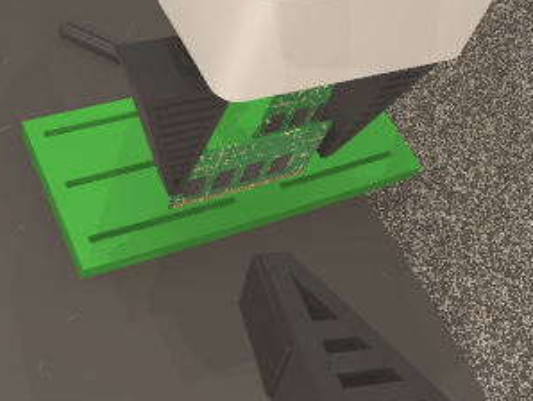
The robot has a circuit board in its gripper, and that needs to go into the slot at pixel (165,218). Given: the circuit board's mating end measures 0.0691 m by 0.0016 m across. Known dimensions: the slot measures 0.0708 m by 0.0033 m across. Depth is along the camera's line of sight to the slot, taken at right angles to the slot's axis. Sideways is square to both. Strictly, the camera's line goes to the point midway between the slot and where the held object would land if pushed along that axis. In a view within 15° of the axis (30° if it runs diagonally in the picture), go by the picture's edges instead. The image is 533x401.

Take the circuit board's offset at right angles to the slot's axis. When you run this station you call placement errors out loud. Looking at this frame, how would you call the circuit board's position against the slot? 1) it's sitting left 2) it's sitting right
2
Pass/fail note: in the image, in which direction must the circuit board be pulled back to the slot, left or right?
Left
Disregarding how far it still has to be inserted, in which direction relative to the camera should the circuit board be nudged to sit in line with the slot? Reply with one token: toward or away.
toward
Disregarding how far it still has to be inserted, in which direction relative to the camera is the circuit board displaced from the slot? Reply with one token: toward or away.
away
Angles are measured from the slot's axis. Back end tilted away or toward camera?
toward
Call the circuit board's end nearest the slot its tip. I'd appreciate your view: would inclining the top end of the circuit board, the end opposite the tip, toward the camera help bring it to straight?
No
